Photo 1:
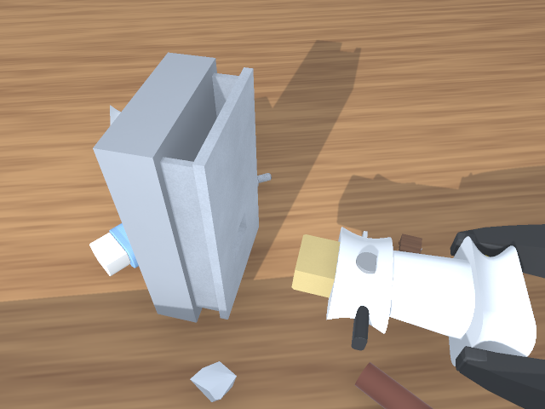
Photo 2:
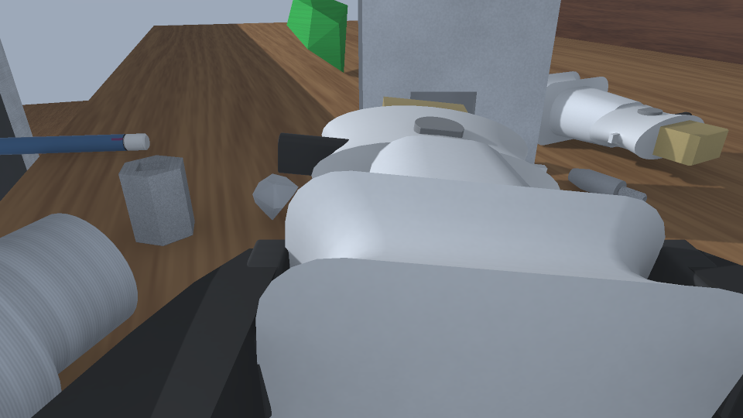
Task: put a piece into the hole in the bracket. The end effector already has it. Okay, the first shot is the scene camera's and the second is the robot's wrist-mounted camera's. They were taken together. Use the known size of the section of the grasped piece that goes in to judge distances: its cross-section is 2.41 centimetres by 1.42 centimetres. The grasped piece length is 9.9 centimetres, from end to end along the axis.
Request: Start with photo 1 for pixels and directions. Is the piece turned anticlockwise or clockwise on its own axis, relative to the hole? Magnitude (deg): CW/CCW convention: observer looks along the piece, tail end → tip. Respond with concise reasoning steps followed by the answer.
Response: Across its tip, its midline runs from [293, 278] to [301, 244]
Matched to the hole, that would run from [292, 280] to [301, 242]
So it's rolled about 6° clockwise
So: clockwise, 6 degrees

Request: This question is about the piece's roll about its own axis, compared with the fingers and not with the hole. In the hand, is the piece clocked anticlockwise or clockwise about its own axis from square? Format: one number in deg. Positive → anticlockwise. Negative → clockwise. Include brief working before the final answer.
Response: Across its tip, its midline runs from [293, 278] to [301, 244]
Square in the fingers, that would run from [292, 280] to [301, 242]
So it's rolled about 6° clockwise
So: -6

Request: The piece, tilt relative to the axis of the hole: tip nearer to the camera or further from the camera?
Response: nearer

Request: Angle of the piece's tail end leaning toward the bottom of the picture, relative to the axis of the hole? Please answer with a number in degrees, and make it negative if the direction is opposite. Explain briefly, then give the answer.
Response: Tip at [297, 260]
50 mm back along its center line: [399, 284]
If it were straight, that would be at [401, 280]
The difference has a component of 3.9 px toward the bottom of the picture
At about 2.12 px/mm, that's 3.9 / 2.12 = 1.8 mm
Its tail end leans asin(1.8 / 50) = 2° that way, so its tip points toward the top of the picture
So: 2

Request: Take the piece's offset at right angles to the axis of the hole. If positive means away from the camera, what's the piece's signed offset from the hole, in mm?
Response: -11.2 mm

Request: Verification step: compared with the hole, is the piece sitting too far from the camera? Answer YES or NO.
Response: NO
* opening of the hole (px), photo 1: [239, 236]
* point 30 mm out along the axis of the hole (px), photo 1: [295, 246]
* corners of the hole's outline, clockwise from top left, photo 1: [245, 210], [246, 228], [233, 263], [231, 246]
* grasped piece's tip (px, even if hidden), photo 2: [419, 121]
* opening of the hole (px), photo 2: [442, 111]
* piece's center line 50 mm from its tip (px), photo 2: [441, 199]
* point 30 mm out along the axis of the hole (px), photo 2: [455, 134]
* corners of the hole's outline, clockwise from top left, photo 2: [410, 91], [476, 91], [473, 130], [409, 130]
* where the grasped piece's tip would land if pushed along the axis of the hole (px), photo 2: [411, 97]
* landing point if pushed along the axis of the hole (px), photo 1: [232, 248]

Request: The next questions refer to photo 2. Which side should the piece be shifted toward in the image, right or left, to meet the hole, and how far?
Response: Right, 12.0 mm

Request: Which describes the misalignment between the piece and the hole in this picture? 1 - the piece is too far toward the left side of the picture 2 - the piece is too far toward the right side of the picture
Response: 1
